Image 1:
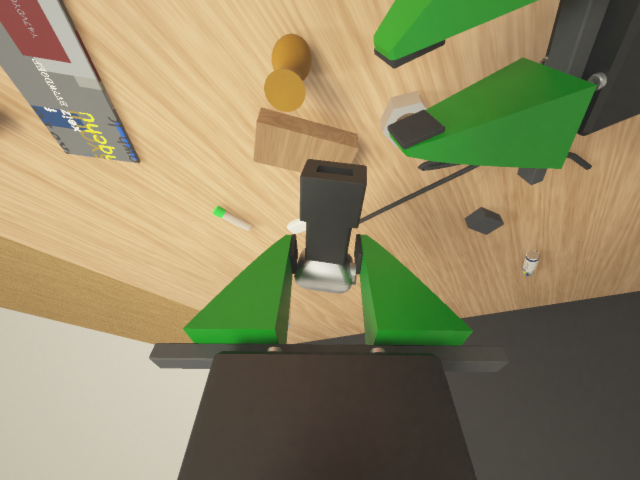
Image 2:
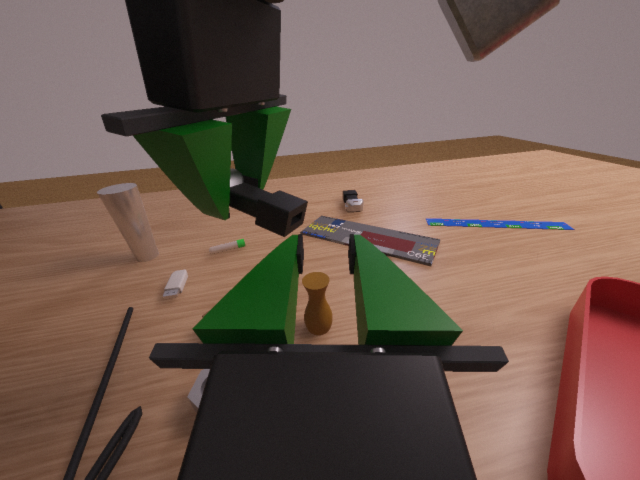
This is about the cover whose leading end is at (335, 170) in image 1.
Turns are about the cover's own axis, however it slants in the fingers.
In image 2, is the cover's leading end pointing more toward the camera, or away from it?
Toward
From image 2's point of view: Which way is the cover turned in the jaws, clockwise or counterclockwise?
Clockwise
